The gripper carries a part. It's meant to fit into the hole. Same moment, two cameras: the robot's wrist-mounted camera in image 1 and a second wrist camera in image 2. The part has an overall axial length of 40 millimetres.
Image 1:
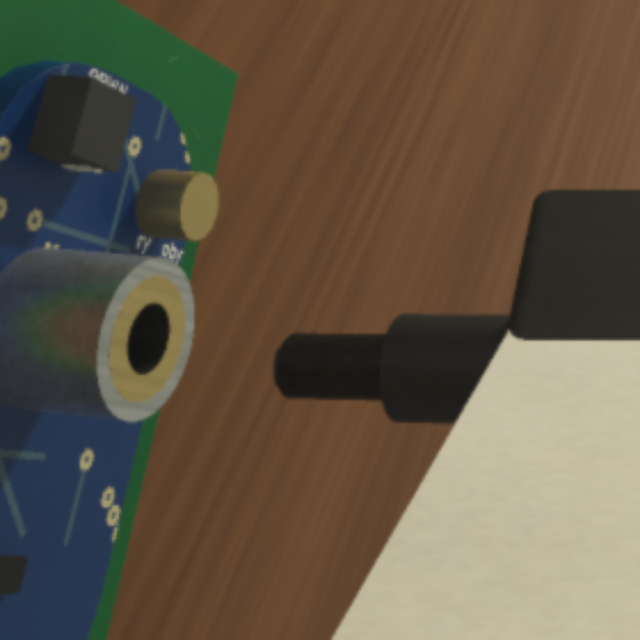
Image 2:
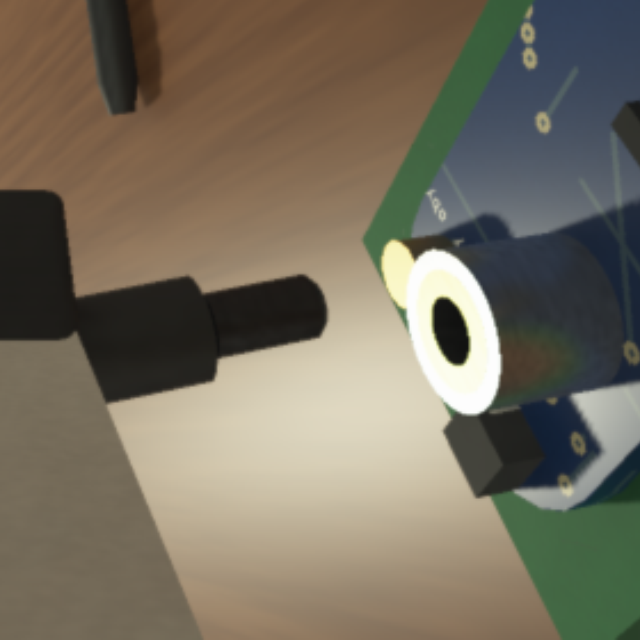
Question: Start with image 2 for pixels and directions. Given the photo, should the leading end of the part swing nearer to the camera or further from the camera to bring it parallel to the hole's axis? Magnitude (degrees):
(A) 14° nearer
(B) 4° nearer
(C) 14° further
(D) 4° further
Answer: D
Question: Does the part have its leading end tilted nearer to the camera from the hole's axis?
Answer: yes
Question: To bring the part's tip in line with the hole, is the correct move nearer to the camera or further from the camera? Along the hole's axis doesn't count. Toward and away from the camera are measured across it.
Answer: nearer
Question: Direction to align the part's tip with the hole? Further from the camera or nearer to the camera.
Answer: nearer
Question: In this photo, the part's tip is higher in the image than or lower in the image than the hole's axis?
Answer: higher
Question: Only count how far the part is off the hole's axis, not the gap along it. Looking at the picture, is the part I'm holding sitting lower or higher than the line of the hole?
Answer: higher
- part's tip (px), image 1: [283, 365]
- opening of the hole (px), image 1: [148, 338]
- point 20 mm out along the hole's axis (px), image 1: [357, 360]
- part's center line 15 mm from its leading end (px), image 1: [444, 368]
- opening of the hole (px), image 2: [450, 331]
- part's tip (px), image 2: [318, 304]
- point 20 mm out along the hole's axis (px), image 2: [238, 367]
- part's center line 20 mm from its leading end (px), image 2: [96, 349]
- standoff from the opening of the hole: 11.2 mm
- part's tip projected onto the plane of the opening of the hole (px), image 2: [432, 285]
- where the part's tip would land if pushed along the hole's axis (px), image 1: [171, 353]
